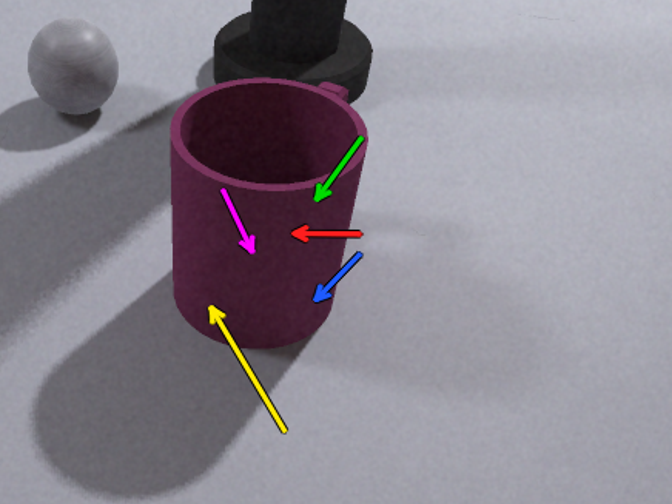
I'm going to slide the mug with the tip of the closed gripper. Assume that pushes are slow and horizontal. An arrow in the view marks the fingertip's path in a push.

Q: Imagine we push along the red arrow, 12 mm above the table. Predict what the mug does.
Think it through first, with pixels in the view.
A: The push goes from (359, 234) to (294, 233).
In the view, it goes mostly left.
The center of mass is at (266, 219). Projected to the push's height, it's at (262, 259).
The push's line passes above the center of mass.
Pushing left, above the center of mass, turns it counterclockwise.
Answer: It slides, and turns counterclockwise by about 20° (seen from above).
